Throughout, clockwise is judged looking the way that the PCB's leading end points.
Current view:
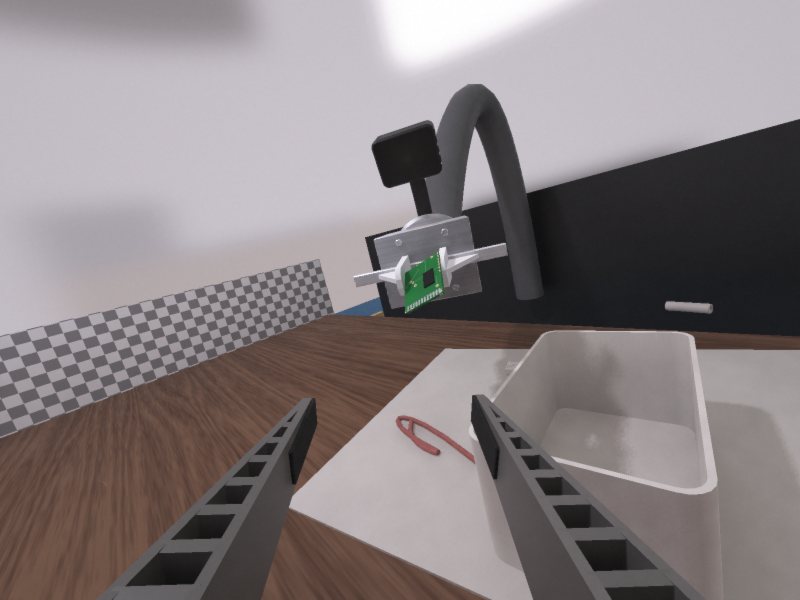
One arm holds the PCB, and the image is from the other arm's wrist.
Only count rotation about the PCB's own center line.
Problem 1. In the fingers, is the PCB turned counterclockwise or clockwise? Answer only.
Clockwise
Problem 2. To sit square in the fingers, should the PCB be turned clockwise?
No
